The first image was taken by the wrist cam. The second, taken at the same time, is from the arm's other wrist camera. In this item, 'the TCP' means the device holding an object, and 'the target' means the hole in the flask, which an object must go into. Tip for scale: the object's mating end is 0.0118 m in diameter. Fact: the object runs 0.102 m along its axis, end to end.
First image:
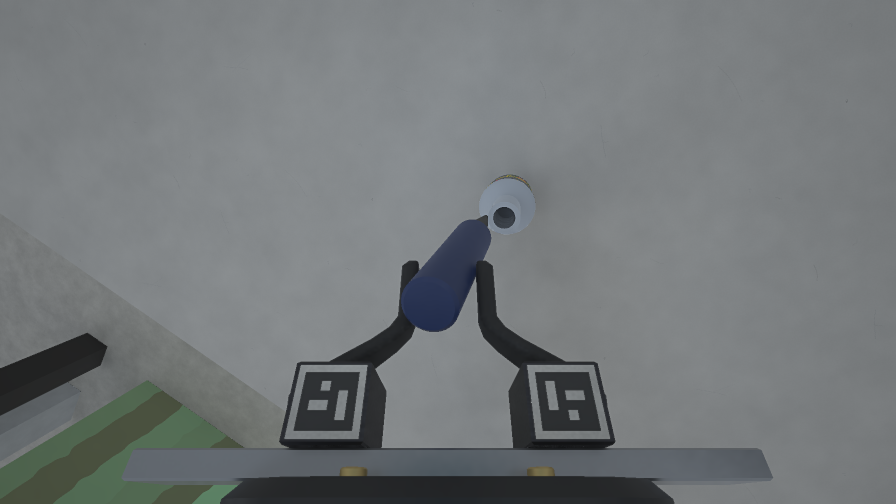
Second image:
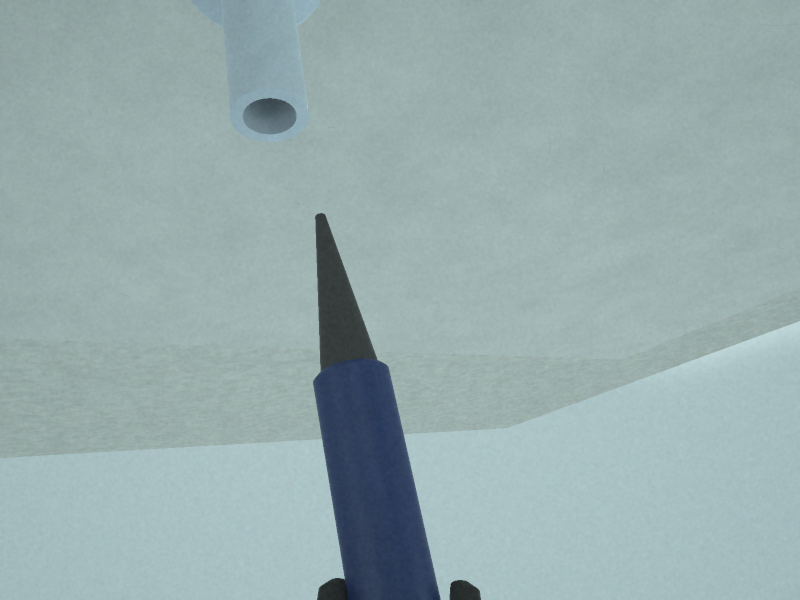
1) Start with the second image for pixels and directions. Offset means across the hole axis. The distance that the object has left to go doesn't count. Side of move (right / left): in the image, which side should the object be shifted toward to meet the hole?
Left
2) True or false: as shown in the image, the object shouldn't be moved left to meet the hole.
False
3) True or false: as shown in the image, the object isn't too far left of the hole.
True
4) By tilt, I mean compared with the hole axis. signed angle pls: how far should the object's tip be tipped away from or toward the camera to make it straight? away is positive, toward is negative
-4°
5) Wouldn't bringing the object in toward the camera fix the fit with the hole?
Yes
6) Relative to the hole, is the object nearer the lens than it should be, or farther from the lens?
Farther
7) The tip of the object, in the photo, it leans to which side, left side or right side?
left
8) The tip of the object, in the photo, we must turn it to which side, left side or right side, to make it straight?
right
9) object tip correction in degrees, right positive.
2
